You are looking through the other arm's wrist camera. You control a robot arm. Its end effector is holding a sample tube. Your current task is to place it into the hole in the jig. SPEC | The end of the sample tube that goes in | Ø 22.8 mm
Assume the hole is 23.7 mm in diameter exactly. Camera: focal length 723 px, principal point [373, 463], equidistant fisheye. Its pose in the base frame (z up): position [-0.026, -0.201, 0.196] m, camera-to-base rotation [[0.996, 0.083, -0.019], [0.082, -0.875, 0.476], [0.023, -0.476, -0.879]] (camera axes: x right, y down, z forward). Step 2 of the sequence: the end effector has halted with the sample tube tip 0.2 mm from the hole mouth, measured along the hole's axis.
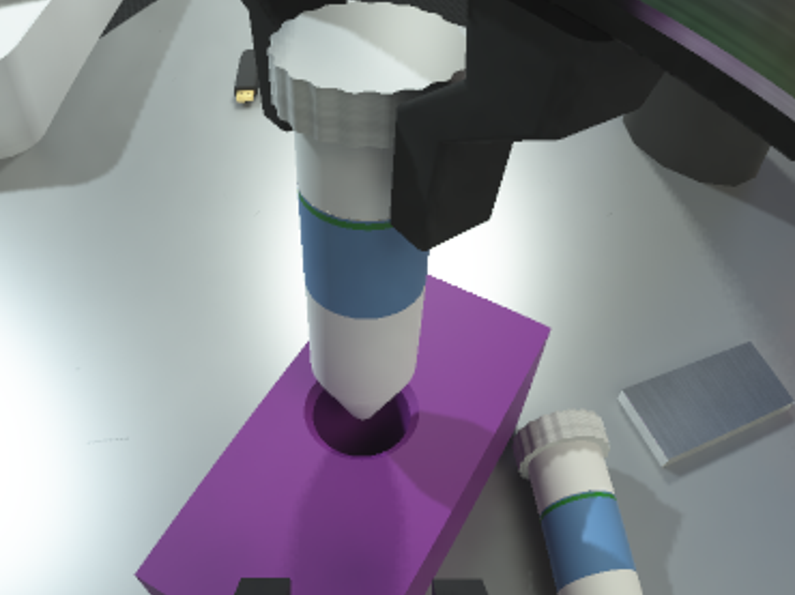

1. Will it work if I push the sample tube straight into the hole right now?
Yes. It's lined up and straight, so guide it straight in.
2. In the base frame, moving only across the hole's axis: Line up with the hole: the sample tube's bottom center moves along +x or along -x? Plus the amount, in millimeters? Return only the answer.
-x, 0.2 mm
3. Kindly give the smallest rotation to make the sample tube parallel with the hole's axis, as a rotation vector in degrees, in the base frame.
[0, 0, 0]
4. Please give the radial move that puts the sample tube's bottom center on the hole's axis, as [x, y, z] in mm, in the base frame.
[-0.2, 0.0, 0.0]
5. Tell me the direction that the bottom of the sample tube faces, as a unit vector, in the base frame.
[0.00, 0.00, -1.00]
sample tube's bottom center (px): [362, 409]
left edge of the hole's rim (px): [312, 408]
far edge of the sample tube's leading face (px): [362, 399]
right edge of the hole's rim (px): [410, 410]
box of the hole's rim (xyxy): [312, 370, 410, 452]
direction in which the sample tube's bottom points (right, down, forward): [-0.02, 0.48, 0.88]
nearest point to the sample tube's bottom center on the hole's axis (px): [361, 409]
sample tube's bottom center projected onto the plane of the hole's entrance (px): [362, 409]
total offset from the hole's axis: 0.2 mm
